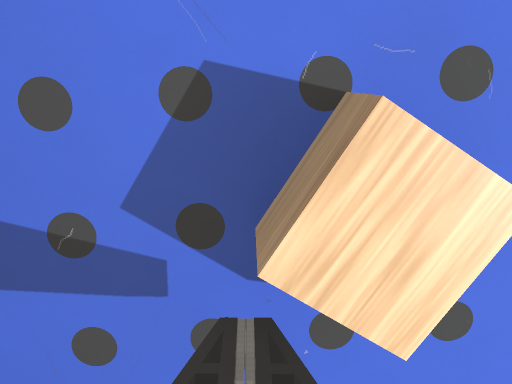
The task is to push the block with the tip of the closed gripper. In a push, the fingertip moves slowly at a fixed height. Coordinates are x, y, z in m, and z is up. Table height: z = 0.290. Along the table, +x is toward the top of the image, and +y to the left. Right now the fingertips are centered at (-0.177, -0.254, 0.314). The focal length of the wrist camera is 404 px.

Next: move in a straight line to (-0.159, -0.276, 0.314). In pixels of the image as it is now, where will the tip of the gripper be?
(334, 270)

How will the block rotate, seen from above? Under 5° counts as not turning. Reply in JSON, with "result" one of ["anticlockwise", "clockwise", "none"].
{"result": "none"}

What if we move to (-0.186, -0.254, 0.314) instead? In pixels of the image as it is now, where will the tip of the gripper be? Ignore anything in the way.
(245, 365)
